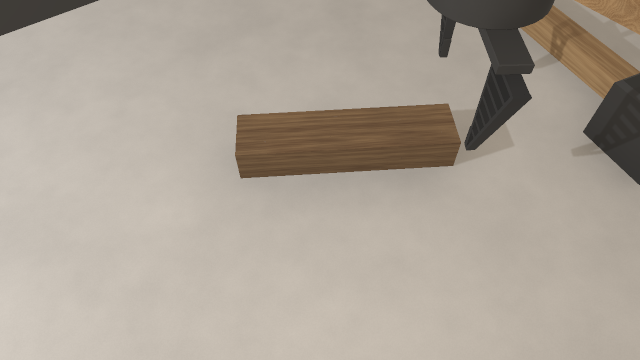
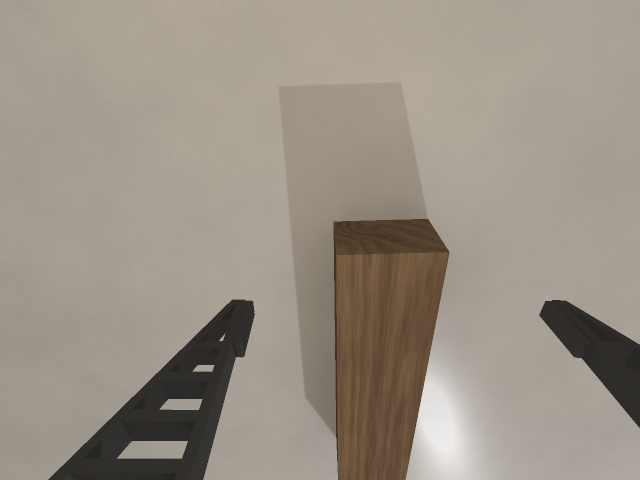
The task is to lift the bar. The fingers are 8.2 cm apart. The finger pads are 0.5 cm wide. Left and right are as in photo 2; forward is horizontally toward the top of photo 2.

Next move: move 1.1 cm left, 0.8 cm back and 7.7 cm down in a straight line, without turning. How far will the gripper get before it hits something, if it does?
About 4.9 cm
